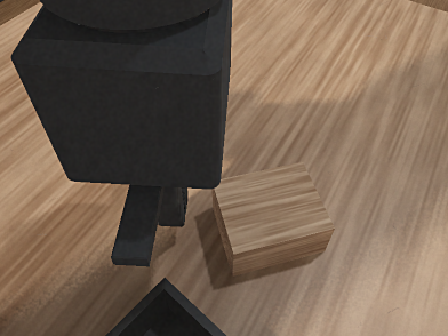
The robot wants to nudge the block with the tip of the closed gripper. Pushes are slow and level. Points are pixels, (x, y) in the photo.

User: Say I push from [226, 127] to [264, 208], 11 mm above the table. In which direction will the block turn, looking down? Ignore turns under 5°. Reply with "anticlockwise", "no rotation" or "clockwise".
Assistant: no rotation

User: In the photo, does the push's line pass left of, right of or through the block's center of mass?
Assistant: Through it

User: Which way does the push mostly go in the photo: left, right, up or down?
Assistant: down
